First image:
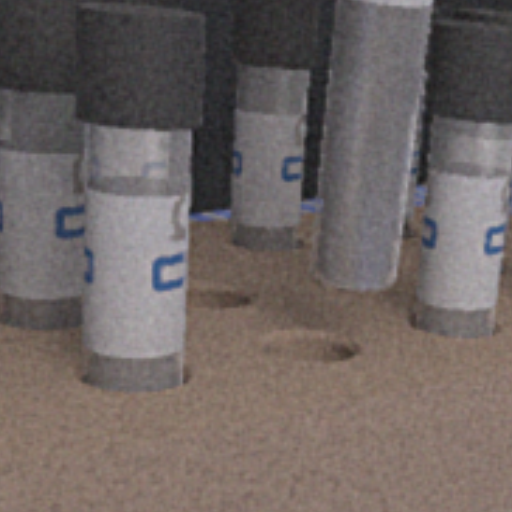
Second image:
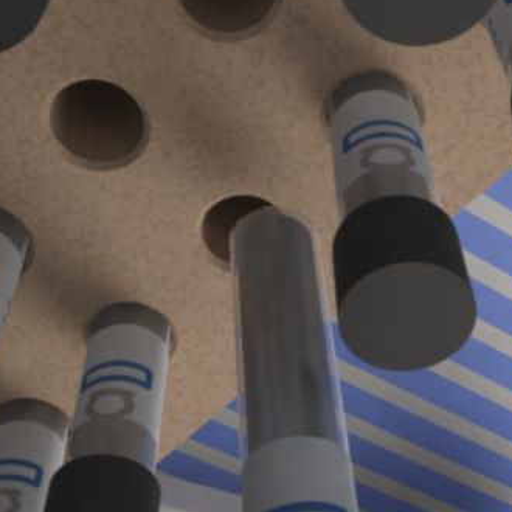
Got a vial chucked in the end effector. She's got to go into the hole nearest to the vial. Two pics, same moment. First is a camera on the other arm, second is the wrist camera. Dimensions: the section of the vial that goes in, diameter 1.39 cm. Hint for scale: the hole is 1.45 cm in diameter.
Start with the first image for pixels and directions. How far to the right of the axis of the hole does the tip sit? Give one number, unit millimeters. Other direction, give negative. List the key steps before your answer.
Tip at (352, 278), hole at (309, 345)
Gap along the axis ≈ 10.1 mm
Pushed straight in, it lands at (347, 337)
Its miss has a component of 37.7 px to the right
Scale that way ≈ 6.23 px/mm
Offset = 37.7 / 6.23 = 6.1 mm
So: 6.1

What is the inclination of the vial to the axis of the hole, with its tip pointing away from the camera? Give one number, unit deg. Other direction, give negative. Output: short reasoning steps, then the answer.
If it were straight, the vial would be seen about 75° from end-on
It's seen about 68° from end-on
Its rear end leans 75 - 68 = 7° nearer to the camera, so its tip points further from the camera
So: 7

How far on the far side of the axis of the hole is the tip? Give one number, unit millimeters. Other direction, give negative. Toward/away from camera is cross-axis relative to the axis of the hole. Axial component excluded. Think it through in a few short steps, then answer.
The first image: tip at (352, 278), hole at (309, 345)
The second image: tip at (273, 236), hole at (244, 234)
Let g be the gap along the axis, d the offset away from the first image's camera, and s the offset to the right in the first image
s ≈ 6.1 mm
In the first image it looks 11.2 mm out along the axis: 0.95 g + 0.31 d = 11.2
In the second image it looks 0.2 mm out along the axis: 0.56 g - 0.8 d - 0.19 s = 0.2
Solving: g = 10.0 mm, d = 5.3 mm
So: 5.3

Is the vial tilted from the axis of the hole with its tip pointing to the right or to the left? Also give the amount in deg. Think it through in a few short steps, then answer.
Tip at (352, 278)
30 mm back along its center line: (373, 97)
If it were straight, that would be at (366, 92)
The difference has a component of 6.9 px to the right
At about 6.58 px/mm, that's 6.9 / 6.58 = 1.0 mm
Its rear end leans asin(1.0 / 30) = 2° that way, so its tip points to the left
So: left, 2 degrees
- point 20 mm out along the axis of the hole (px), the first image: (317, 223)
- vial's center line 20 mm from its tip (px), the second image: (282, 327)
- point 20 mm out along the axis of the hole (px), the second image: (241, 307)
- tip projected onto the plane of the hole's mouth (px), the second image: (273, 202)
